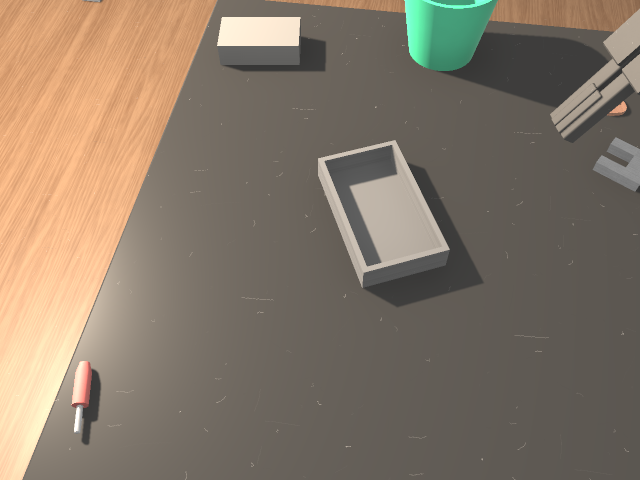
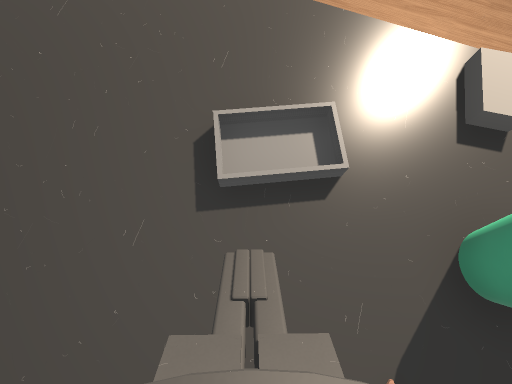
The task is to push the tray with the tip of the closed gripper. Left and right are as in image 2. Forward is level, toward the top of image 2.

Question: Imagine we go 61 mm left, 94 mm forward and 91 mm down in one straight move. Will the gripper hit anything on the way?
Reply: No.
